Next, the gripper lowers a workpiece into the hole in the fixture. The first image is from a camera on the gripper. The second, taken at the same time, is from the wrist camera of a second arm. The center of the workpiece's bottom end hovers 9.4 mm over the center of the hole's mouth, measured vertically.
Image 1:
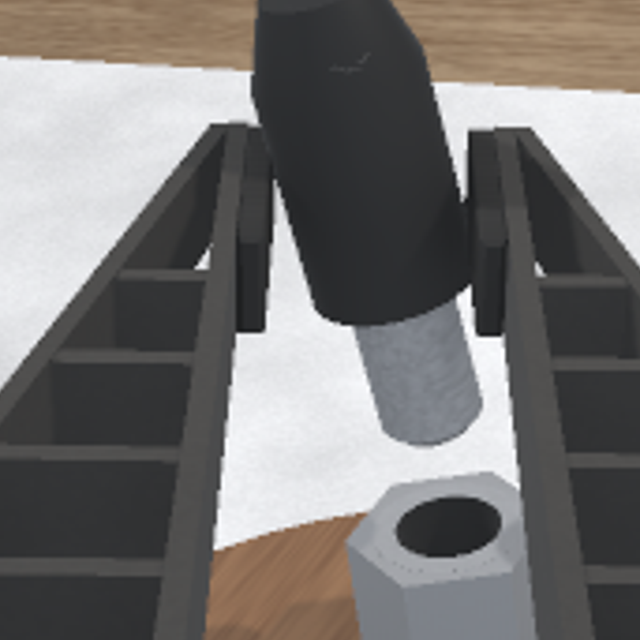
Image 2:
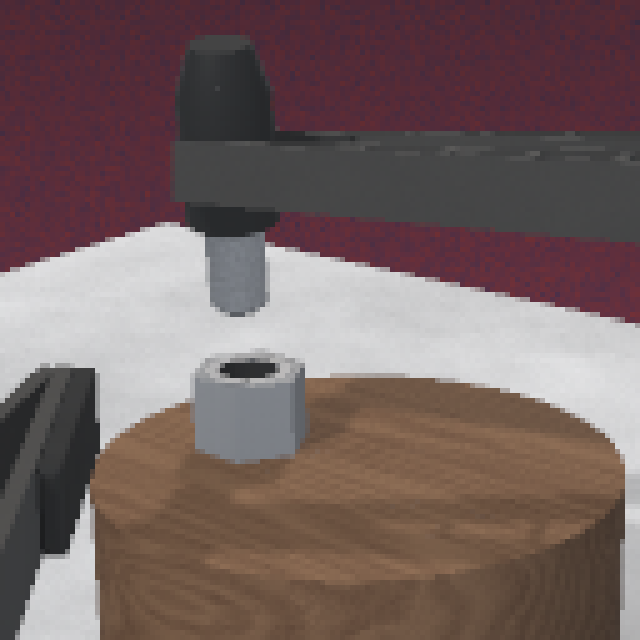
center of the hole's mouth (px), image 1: [448, 526]
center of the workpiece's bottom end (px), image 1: [435, 426]
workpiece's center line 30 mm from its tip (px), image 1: [345, 104]
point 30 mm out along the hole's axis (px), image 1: [404, 211]
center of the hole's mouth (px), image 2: [248, 369]
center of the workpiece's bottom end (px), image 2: [240, 308]
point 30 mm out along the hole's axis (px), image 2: [241, 171]
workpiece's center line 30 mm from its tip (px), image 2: [224, 112]
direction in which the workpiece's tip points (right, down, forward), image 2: [0.04, 0.88, 0.47]
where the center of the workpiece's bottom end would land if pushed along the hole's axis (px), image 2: [242, 368]
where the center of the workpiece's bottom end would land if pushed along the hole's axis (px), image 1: [448, 520]
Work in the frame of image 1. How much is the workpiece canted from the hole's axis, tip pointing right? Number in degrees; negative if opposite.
7
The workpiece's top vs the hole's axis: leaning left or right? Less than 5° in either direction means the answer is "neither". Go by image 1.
left
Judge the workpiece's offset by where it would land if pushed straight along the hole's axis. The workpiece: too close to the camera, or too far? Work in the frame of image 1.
Too far
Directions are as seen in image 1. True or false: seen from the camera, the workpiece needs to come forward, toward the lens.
True
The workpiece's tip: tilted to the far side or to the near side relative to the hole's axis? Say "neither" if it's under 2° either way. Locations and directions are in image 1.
neither
